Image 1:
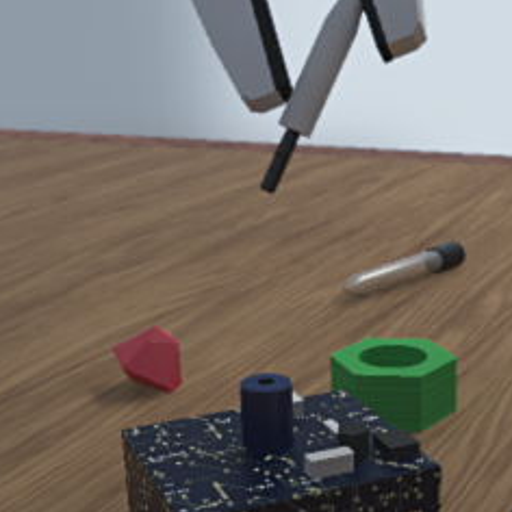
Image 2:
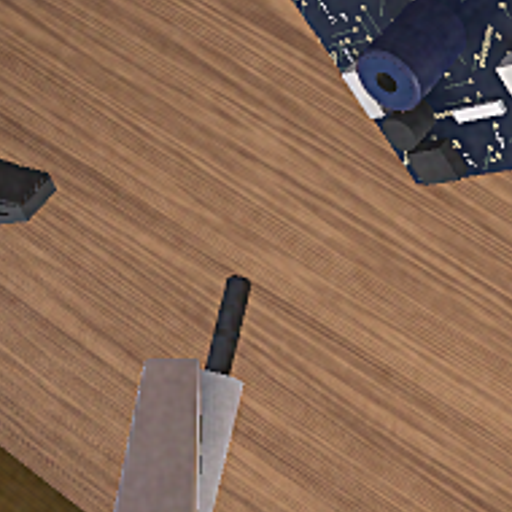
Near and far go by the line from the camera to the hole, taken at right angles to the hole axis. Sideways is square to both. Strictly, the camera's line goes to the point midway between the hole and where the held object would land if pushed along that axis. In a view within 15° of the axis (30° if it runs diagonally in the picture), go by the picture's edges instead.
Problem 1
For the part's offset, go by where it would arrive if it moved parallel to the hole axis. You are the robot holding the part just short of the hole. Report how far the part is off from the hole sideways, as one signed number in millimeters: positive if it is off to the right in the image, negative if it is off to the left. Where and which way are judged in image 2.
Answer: +3.2 mm
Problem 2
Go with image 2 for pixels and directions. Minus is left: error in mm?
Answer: 3.2 mm
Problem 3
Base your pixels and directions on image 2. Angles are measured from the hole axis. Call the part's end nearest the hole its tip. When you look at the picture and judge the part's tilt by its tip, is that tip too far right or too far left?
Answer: The tip is too far left.
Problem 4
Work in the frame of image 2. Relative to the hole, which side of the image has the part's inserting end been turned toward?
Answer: Left
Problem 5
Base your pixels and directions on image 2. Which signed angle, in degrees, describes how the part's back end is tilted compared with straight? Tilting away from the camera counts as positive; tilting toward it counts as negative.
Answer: +11°
